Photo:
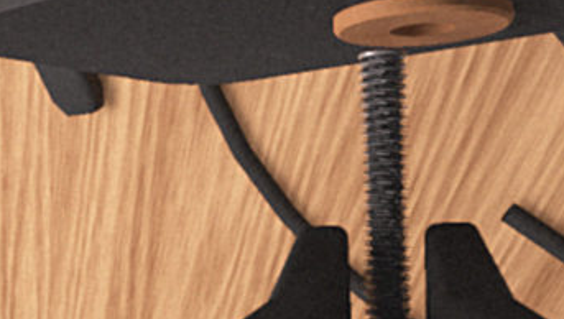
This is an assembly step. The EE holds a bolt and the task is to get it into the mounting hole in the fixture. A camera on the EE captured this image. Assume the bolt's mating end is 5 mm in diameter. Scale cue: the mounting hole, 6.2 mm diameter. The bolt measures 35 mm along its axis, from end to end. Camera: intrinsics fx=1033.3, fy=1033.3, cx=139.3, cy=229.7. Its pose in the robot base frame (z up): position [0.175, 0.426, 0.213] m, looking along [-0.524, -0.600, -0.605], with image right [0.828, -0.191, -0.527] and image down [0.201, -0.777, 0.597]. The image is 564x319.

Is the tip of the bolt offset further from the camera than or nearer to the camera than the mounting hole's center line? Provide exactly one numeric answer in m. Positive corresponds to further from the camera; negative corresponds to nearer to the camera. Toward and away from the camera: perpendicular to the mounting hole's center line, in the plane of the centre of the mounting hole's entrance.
+0.001
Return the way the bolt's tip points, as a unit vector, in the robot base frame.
[-0.21, 0.80, -0.56]
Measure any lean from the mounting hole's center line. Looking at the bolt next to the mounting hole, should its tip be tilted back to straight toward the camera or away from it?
Its tip should be tilted back away from the camera.
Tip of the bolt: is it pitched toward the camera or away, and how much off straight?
Toward, 3°
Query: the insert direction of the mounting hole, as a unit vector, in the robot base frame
[-0.23, 0.77, -0.60]
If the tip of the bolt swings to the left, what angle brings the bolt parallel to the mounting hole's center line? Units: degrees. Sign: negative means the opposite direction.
0
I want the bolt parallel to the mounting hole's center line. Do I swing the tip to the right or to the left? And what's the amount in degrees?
0°
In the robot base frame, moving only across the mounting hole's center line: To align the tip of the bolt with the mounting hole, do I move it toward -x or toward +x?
+x
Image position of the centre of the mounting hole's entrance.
[422, 29]
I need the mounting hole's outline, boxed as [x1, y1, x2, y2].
[389, 22, 454, 36]
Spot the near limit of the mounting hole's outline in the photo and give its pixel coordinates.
[422, 23]
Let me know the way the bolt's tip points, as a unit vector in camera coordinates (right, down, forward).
[-0.03, -1.00, -0.04]
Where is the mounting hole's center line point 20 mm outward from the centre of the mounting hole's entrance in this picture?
[427, 233]
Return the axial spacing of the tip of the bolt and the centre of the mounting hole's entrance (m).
0.002 m
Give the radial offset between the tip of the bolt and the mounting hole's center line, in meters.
0.004 m
